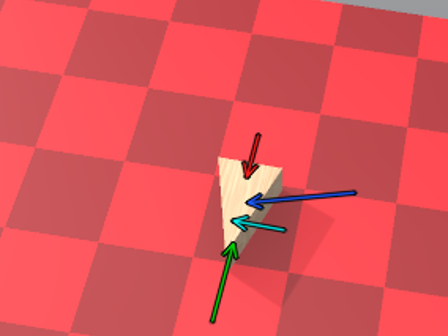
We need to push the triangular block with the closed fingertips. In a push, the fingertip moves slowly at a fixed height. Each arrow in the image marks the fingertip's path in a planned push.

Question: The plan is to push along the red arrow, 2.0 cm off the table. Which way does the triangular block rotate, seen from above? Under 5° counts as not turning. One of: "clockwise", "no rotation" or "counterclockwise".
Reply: no rotation
